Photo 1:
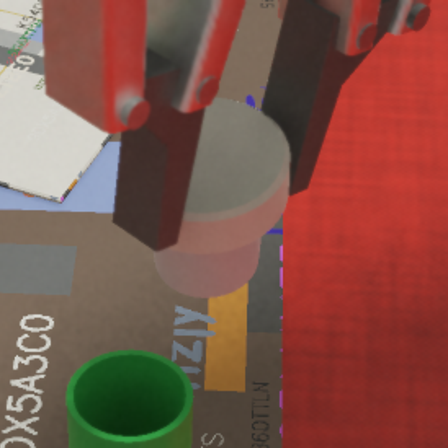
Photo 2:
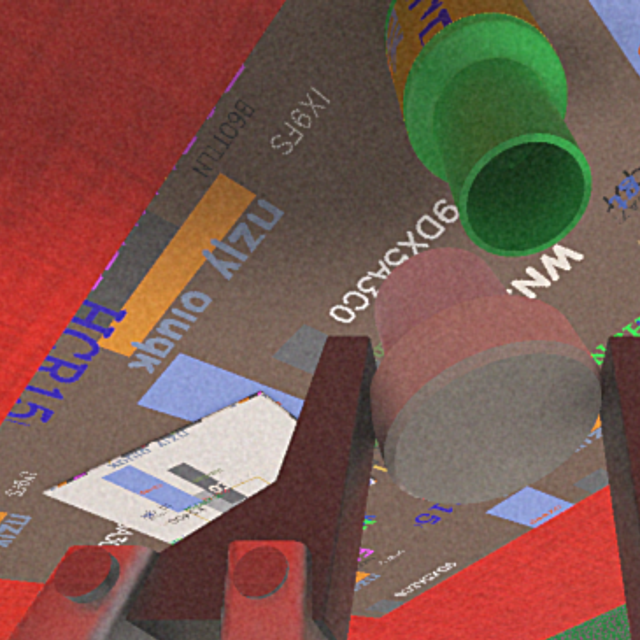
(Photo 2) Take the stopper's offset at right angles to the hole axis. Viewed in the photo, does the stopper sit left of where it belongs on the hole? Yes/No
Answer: Yes
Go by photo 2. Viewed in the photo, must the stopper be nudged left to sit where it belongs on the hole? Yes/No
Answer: No
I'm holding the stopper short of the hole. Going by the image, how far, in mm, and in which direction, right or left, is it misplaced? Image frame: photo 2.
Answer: 19.1 mm, left
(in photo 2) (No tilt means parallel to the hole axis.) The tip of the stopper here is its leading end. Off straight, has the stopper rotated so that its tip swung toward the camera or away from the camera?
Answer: Away from the camera
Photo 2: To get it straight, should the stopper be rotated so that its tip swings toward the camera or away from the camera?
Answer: Toward the camera
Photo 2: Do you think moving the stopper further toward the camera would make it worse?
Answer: Yes
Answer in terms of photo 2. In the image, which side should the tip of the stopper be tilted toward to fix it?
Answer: Right
